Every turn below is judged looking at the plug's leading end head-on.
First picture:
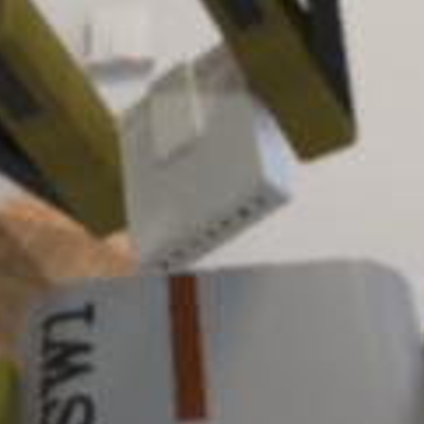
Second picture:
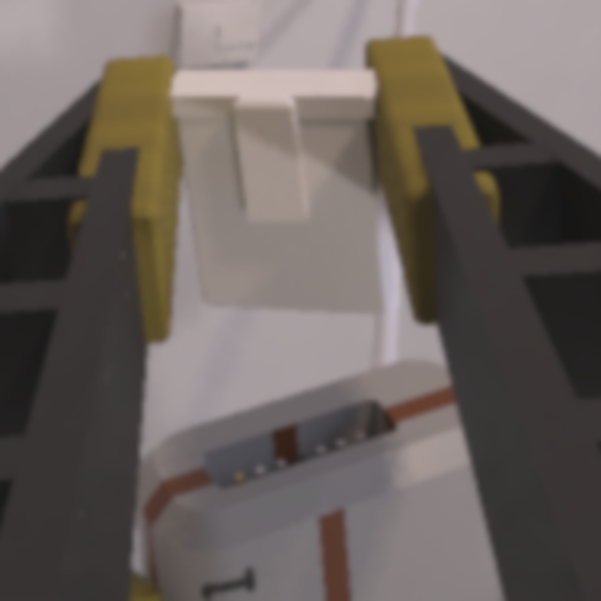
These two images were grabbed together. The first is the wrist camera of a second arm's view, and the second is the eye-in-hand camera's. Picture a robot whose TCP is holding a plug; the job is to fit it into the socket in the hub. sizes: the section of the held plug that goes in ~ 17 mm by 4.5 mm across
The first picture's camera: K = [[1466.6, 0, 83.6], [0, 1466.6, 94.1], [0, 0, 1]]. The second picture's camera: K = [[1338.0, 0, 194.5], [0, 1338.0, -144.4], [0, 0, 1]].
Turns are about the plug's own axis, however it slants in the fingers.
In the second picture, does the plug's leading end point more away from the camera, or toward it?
away
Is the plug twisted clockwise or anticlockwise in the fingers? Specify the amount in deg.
anticlockwise, 15°
